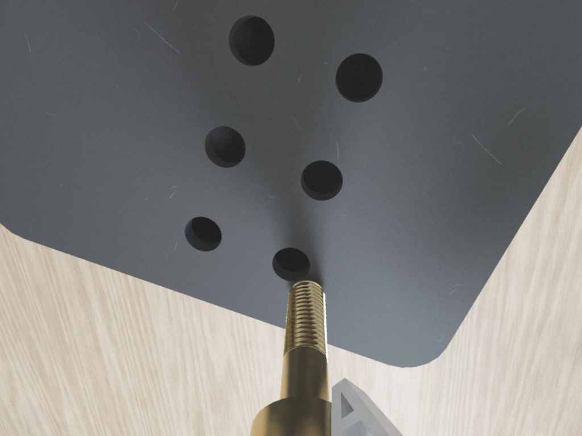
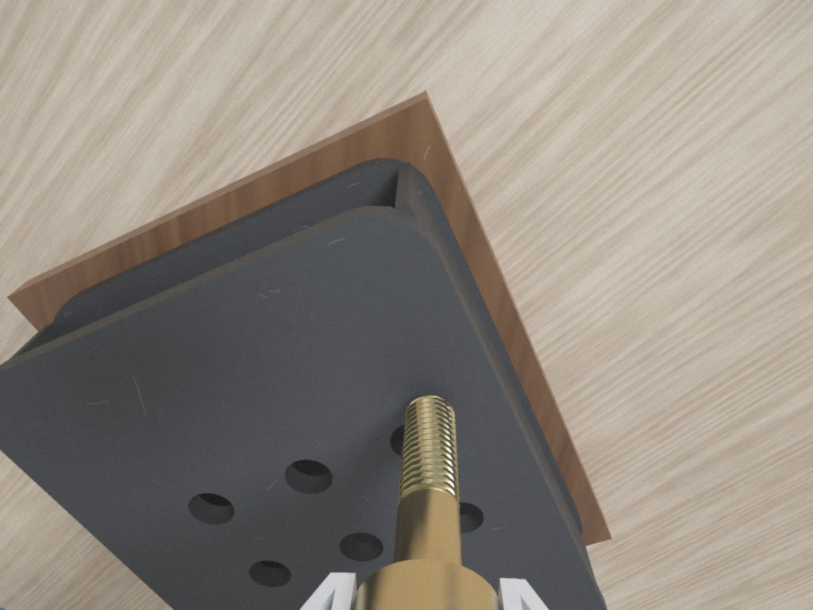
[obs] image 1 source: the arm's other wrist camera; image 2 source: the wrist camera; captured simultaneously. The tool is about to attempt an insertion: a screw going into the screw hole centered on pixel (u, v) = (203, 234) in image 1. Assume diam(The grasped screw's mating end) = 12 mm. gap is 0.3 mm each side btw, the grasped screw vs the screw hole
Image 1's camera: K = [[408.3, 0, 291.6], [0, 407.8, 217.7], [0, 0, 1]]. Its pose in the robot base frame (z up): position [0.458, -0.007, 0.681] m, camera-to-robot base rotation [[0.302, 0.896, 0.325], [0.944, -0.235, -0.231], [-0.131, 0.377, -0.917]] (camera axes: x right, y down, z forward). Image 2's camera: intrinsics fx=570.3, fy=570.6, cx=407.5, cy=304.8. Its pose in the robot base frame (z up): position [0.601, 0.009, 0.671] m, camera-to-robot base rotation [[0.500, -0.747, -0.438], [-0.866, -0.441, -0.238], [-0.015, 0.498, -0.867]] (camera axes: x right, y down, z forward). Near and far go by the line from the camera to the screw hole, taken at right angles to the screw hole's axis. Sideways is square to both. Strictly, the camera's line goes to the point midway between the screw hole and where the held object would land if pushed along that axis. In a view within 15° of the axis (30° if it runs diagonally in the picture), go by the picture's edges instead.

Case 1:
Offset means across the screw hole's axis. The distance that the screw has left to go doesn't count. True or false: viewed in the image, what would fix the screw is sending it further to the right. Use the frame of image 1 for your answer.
False
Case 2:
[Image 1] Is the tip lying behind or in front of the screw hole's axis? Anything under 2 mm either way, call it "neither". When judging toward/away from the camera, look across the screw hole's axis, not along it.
Behind
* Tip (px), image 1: (306, 294)
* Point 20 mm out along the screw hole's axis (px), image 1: (179, 263)
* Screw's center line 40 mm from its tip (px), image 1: (304, 391)
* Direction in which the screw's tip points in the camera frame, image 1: [0.04, -0.42, 0.91]
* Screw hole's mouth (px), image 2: (460, 518)
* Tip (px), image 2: (429, 414)
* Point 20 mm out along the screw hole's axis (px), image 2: (466, 586)
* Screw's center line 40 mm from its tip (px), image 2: (427, 552)
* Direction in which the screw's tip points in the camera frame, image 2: [0.04, -0.42, 0.91]
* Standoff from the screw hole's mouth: 2.0 mm
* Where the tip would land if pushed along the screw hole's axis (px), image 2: (429, 409)
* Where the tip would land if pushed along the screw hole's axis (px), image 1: (307, 291)
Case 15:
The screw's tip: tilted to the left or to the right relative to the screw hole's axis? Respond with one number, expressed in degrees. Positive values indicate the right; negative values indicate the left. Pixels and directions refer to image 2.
1
